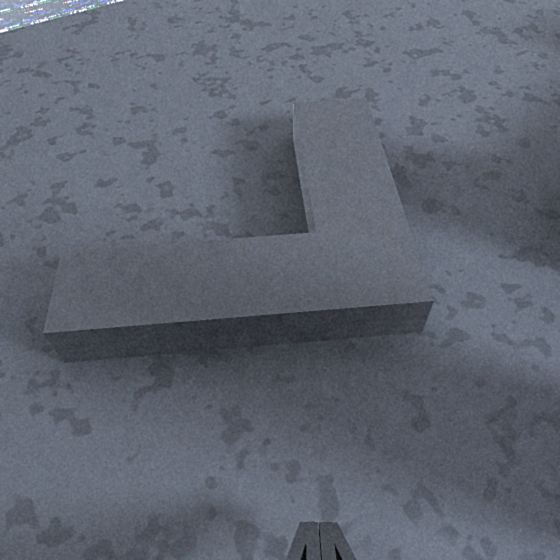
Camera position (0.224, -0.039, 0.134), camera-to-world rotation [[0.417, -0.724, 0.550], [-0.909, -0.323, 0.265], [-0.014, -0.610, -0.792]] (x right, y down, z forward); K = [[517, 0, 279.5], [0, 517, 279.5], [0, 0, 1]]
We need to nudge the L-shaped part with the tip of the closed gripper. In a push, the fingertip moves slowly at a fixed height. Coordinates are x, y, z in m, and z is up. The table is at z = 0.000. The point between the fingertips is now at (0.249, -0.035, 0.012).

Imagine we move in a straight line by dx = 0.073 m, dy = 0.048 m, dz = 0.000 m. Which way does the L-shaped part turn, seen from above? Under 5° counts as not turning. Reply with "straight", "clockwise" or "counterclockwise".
clockwise
